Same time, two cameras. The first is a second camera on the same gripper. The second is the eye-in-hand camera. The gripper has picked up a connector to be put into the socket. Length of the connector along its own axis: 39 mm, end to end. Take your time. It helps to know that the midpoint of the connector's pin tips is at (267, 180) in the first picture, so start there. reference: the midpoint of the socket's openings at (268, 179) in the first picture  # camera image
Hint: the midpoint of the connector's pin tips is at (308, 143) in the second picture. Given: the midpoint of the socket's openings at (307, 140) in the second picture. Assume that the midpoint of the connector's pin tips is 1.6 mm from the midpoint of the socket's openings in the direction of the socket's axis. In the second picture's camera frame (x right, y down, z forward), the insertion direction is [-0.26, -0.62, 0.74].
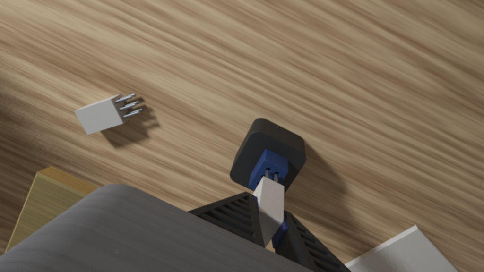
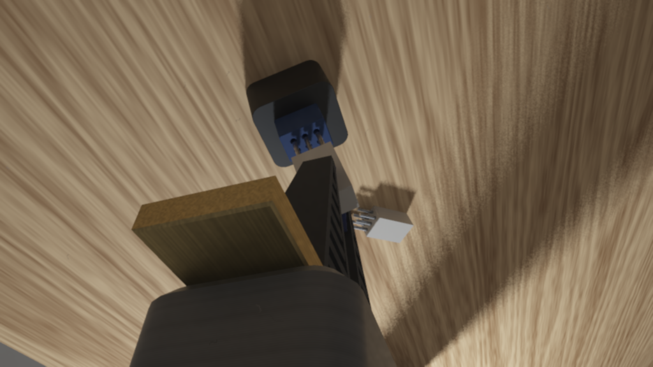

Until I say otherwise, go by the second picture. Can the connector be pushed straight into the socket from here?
Yes. It's lined up and straight, so slide it straight in.
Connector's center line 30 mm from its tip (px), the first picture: (263, 216)
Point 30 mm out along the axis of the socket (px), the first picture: (264, 214)
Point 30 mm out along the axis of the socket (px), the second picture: (325, 186)
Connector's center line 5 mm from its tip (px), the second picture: (311, 150)
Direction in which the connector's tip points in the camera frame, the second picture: [-0.26, -0.62, 0.74]
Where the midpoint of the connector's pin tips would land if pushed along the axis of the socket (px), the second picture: (307, 141)
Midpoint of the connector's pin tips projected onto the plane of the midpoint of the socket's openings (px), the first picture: (267, 179)
